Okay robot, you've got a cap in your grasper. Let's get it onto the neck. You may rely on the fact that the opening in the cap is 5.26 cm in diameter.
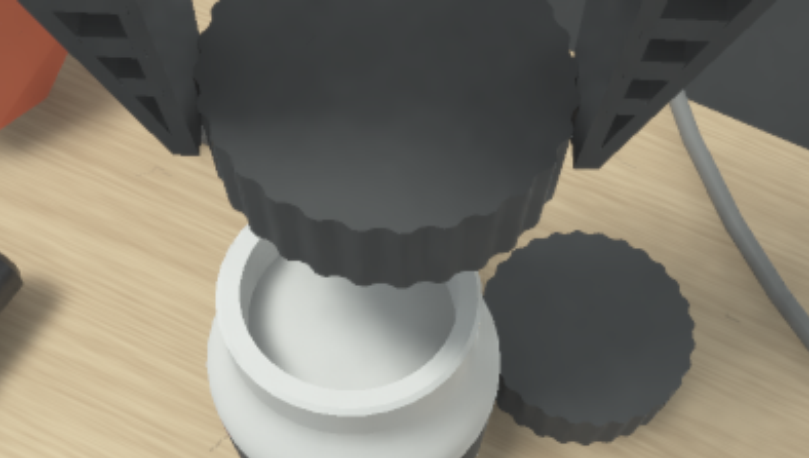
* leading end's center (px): (389, 137)
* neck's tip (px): (350, 290)
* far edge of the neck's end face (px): (347, 184)
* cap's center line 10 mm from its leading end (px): (390, 88)
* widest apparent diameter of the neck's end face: 257 px
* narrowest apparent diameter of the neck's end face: 222 px
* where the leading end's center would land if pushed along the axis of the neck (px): (389, 243)

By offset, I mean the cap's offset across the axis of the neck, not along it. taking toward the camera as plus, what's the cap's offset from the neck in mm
-11 mm

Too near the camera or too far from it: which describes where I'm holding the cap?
Too far from it.
